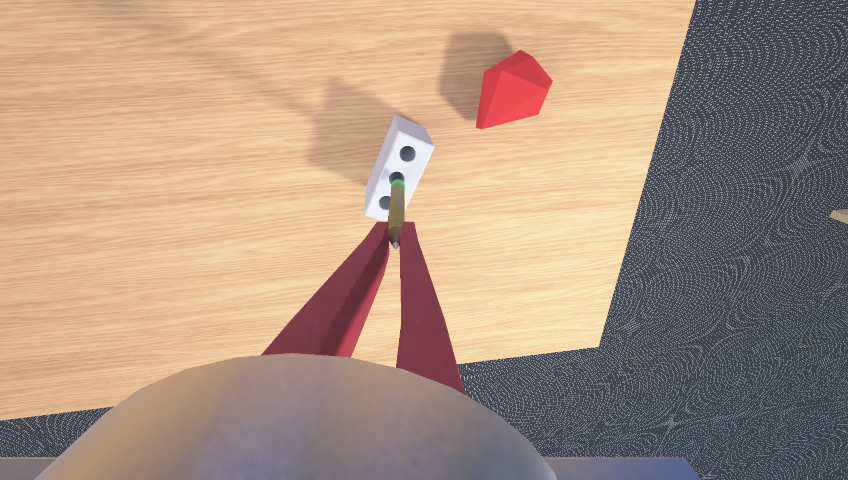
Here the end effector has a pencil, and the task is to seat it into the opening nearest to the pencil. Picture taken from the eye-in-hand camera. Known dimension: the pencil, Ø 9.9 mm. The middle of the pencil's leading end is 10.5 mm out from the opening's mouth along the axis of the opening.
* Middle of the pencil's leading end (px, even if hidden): [398, 185]
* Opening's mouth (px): [396, 179]
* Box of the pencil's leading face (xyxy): [392, 180, 403, 191]
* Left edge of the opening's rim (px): [388, 180]
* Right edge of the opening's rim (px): [404, 178]
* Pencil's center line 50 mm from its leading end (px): [397, 209]
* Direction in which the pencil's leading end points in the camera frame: [-0.05, -0.41, 0.91]
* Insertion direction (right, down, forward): [-0.11, -0.49, 0.86]
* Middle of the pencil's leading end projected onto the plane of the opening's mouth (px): [397, 180]
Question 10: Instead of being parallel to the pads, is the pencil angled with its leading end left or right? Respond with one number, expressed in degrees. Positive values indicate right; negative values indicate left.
-3
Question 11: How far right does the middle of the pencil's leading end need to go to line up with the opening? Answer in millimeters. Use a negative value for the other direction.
-0.5
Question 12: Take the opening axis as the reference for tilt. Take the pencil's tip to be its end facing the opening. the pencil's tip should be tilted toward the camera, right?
yes
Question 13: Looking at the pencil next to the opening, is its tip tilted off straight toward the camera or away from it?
Its tip is tilted off away from the camera.
